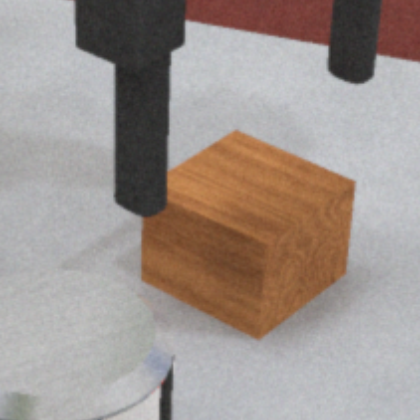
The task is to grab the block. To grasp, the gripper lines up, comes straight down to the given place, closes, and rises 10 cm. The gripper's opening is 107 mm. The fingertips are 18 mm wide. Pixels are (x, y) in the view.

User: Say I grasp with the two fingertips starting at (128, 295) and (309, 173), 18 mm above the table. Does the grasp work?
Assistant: Yes
